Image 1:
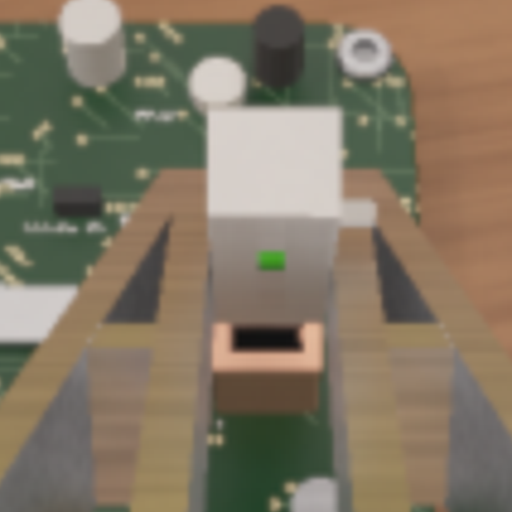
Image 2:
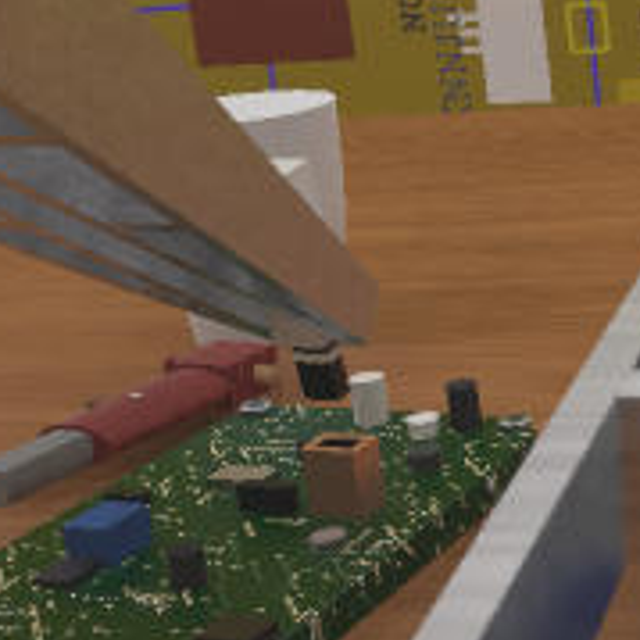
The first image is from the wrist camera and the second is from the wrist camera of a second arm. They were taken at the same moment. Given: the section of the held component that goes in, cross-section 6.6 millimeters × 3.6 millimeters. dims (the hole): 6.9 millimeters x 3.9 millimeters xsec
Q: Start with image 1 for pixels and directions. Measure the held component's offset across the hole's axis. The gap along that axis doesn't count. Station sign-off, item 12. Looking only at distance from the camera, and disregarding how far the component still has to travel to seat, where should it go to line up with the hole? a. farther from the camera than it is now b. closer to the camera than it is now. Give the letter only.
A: a
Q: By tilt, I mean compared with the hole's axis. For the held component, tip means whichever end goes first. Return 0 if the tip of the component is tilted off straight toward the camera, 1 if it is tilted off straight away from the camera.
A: 1
